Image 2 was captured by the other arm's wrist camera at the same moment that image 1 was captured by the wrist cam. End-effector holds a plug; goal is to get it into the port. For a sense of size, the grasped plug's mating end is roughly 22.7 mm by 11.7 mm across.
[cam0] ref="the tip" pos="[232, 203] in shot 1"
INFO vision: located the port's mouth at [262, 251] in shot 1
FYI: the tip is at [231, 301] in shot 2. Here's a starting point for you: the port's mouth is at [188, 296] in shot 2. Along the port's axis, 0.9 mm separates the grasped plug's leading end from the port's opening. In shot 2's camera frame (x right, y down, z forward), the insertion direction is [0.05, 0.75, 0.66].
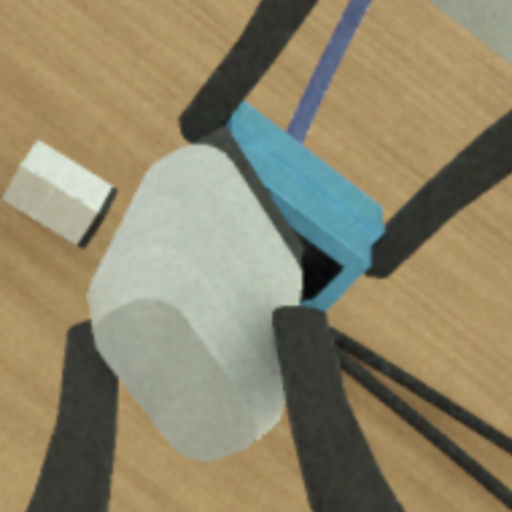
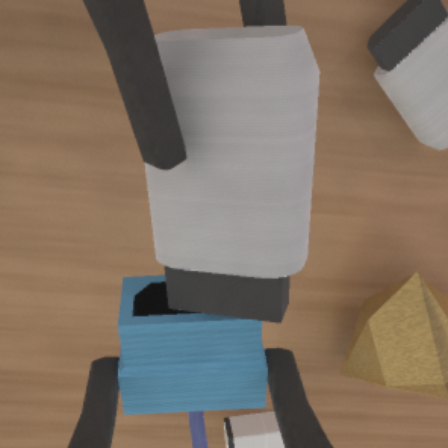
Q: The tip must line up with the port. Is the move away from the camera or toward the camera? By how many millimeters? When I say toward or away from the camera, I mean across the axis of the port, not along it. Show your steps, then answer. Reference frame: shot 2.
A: Shot 2: tip at [231, 301], port at [188, 296]
Shot 1: tip at [232, 203], port at [262, 251]
Let g be the gap along the axis, d the offset away from shot 2's camera, and s the offset to the right in shot 2
s ≈ 8.8 mm
In shot 2 it looks -1.4 mm out along the axis: 0.82 g + 0.57 d - 0.03 s = -1.4
In shot 1 it looks -5.9 mm across the axis (right is positive): -0.51 d - 0.86 s = -5.9
Solving: g = 0.9 mm, d = -3.3 mm
Final answer: Away, 3.3 mm
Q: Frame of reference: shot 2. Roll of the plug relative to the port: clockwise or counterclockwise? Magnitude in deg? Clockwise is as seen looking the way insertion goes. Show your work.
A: Across its tip, its midline runs from [179, 294] to [287, 307]
Matched to the port, that would run from [175, 305] to [287, 296]
So it's rolled about 21° clockwise
Final answer: Clockwise, 21 degrees
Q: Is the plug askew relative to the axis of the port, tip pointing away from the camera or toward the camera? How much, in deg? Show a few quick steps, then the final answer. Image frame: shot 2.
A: If it were straight, the plug would be seen about 54° from end-on
It's seen about 58° from end-on
Its tail end leans 58 - 54 = 4° away from the camera, so its tip points toward the camera
Final answer: Toward, 4 degrees
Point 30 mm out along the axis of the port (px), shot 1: [243, 345]
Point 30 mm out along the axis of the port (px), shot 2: [181, 152]
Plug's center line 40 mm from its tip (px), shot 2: [225, 83]
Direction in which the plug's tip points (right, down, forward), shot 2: [0.08, 0.79, 0.61]
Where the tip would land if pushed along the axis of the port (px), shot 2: [231, 304]
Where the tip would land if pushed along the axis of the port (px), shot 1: [233, 201]
